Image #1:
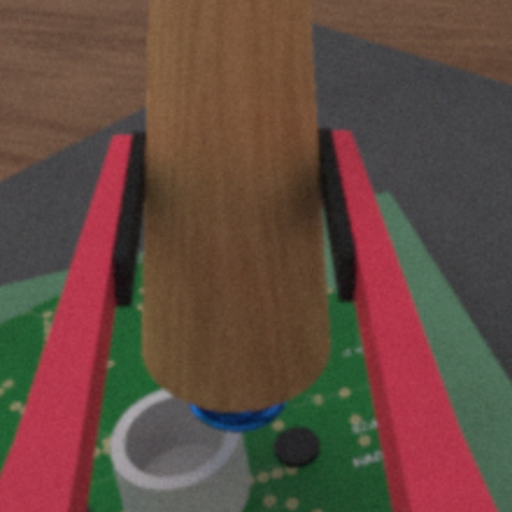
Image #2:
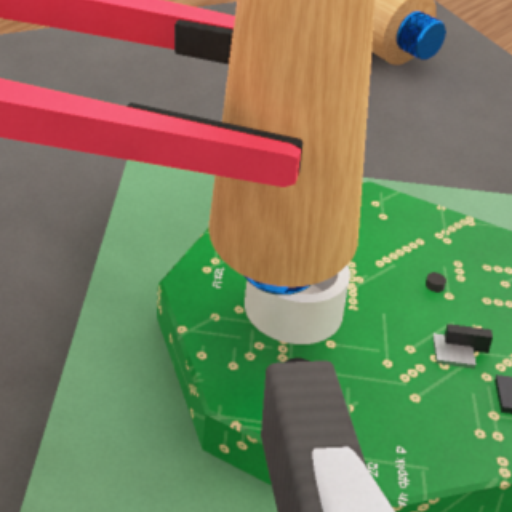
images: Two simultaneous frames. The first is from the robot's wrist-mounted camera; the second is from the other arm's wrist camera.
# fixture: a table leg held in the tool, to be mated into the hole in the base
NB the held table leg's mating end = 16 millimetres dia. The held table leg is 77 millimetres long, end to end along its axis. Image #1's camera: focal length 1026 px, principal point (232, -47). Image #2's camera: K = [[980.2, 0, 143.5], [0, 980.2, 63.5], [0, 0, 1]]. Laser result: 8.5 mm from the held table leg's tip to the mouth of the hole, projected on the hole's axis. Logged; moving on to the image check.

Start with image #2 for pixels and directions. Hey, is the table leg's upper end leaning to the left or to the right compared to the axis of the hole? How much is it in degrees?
1° left
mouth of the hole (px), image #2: (299, 267)
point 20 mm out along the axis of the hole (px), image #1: (153, 334)
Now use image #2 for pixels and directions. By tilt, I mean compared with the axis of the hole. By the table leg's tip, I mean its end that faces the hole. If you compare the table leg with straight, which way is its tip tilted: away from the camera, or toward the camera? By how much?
Away from the camera, 8 degrees
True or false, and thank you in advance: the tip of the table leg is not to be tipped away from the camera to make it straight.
True
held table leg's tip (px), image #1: (237, 396)
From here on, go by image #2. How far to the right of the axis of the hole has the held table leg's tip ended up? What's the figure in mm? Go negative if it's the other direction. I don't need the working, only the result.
-4
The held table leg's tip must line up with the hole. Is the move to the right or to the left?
right
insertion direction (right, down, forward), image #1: [0.15, 0.93, 0.33]
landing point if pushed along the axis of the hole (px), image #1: (244, 438)
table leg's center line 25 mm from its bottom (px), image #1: (234, 261)
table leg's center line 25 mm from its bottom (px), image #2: (288, 174)
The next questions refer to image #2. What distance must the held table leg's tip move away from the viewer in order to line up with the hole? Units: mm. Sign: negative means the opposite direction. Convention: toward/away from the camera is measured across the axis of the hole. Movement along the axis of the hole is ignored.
+11
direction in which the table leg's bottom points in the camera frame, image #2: [0.01, 0.80, 0.60]
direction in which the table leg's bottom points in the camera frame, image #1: [0.02, 0.94, 0.34]
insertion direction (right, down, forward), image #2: [-0.03, 0.87, 0.49]
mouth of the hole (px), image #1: (175, 434)
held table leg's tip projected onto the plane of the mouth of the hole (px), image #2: (275, 298)
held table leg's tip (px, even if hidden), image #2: (279, 266)
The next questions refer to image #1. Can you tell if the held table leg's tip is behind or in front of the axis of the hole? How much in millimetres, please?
4 mm in front
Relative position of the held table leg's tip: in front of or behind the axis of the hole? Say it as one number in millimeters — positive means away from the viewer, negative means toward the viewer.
-4
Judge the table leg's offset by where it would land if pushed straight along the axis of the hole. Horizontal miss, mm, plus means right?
11 mm
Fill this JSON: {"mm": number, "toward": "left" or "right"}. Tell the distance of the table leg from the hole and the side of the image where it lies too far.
{"mm": 11, "toward": "right"}
